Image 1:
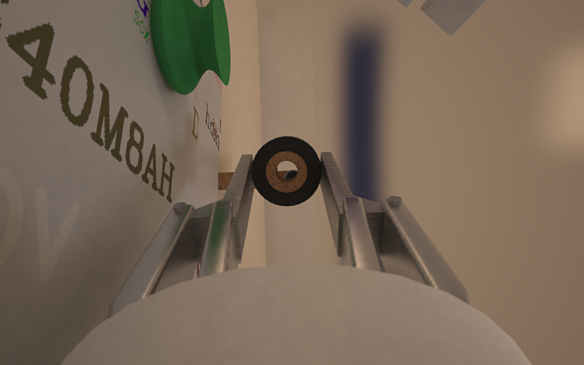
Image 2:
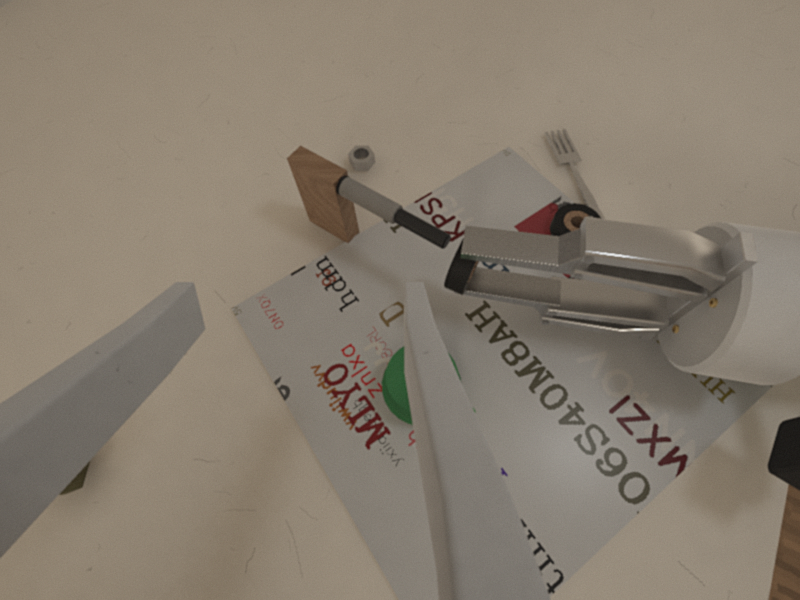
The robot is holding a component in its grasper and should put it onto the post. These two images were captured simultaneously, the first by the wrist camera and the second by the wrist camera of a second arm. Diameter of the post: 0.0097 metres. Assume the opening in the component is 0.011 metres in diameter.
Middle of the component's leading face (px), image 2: (455, 259)
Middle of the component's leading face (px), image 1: (287, 169)

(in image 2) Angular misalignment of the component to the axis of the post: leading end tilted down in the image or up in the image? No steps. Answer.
Down

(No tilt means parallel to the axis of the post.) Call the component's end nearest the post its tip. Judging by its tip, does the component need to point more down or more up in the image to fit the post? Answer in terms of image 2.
up
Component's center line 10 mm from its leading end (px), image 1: (286, 171)
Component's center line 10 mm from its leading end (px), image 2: (471, 266)
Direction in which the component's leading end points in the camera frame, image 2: [-0.90, -0.41, 0.18]
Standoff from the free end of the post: 10 mm
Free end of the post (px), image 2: (447, 242)
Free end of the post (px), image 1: (294, 179)
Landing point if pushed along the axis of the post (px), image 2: (441, 252)

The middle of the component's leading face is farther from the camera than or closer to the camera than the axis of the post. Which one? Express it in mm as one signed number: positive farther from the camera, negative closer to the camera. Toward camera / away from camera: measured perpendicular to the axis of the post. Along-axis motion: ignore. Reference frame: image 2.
0
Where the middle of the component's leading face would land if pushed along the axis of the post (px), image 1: (287, 169)

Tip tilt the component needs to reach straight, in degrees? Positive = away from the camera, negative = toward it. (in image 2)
+7.1°
